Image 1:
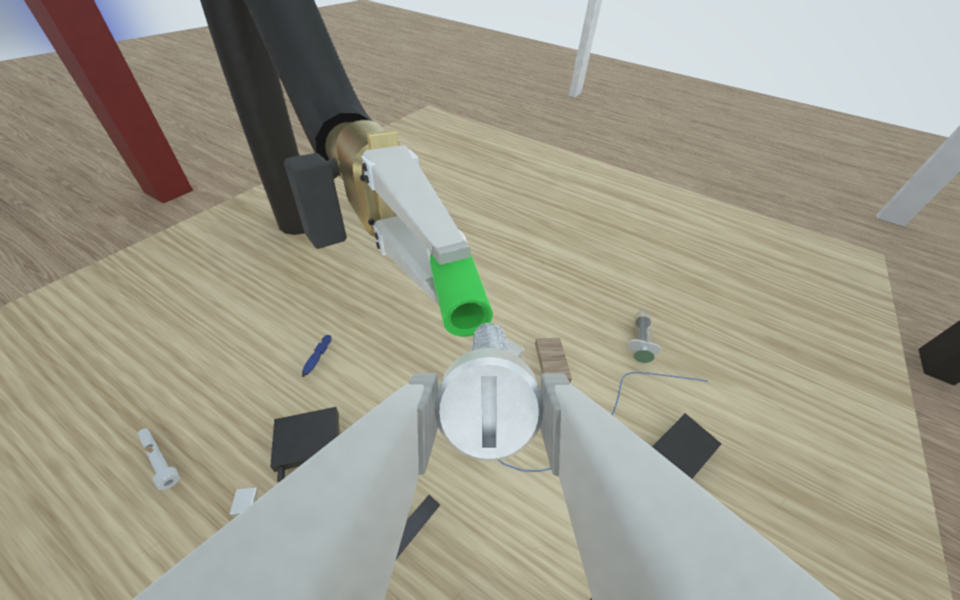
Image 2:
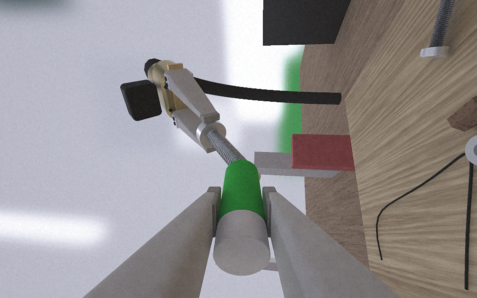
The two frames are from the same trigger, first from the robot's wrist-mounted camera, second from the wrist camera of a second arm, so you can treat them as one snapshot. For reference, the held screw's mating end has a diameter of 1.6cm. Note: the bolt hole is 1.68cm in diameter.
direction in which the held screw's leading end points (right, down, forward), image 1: [0.01, -0.14, 0.99]
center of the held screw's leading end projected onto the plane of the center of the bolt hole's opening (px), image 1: [486, 330]
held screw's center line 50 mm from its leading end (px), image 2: [224, 147]
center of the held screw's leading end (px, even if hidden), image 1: [489, 337]
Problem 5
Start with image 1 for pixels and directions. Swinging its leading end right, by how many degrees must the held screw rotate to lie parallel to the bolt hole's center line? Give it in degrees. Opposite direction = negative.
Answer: -5
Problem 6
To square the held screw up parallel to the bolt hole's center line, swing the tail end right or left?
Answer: right
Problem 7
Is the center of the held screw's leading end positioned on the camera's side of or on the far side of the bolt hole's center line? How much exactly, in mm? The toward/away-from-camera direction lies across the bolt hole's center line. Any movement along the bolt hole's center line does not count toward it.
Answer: far side, 11.1 mm
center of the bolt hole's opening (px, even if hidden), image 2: [241, 174]
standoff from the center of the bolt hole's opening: 5.6 mm
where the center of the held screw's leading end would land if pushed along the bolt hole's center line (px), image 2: [253, 184]
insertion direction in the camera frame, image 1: [-0.23, -0.63, 0.74]
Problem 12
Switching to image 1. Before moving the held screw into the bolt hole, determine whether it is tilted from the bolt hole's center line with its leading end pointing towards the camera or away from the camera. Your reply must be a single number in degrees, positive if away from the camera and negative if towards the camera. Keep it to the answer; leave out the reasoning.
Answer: 34
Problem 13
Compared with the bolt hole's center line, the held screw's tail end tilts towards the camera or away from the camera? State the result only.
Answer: towards
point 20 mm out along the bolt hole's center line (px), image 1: [477, 349]
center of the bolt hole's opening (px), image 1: [468, 319]
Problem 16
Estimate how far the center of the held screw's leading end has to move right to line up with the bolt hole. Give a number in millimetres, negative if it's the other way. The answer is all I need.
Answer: -6.9
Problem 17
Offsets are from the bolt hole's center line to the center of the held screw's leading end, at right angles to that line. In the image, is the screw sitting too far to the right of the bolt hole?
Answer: Yes
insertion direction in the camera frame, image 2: [0.00, 0.39, -0.92]
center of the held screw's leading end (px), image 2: [253, 180]
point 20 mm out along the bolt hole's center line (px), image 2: [241, 162]
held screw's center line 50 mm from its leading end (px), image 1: [489, 370]
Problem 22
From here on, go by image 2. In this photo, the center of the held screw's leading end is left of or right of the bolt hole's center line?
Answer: right
